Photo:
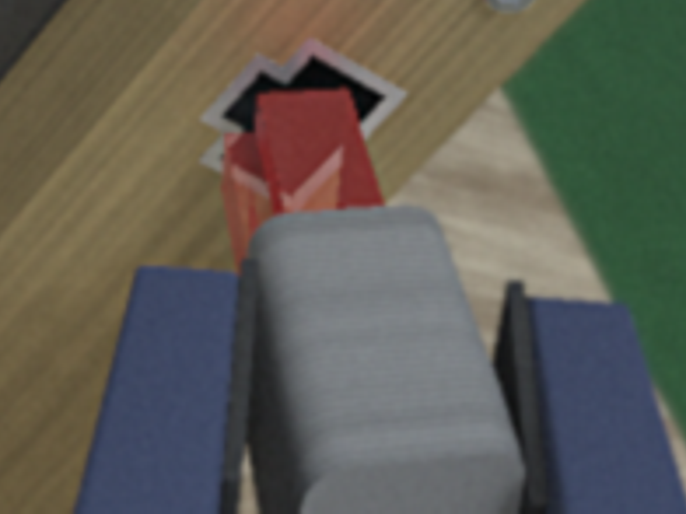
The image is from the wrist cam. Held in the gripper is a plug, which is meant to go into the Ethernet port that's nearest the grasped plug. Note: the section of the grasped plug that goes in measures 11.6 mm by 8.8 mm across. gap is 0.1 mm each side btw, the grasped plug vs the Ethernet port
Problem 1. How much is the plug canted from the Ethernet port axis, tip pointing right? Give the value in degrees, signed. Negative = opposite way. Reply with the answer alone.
-8

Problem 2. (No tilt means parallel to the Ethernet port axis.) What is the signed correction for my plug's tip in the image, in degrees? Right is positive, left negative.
8°

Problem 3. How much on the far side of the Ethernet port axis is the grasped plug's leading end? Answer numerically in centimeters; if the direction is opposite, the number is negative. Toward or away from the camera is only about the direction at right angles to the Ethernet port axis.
+0.05

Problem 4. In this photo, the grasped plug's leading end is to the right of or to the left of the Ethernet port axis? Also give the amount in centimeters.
Left, 0.05 cm

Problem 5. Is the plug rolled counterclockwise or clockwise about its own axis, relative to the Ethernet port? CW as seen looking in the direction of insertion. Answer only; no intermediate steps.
Counterclockwise

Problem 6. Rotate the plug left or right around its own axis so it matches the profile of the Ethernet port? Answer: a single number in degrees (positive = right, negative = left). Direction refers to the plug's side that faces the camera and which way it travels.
+32

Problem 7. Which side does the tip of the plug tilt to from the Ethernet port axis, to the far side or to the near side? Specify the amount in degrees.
Far side, 3 degrees

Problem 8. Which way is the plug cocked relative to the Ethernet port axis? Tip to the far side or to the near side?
Far side
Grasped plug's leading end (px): [296, 155]
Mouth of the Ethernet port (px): [302, 127]
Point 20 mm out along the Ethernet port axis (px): [311, 345]
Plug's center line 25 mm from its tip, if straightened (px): [307, 453]
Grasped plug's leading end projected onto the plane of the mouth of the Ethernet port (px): [296, 132]
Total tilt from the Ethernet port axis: 9 degrees
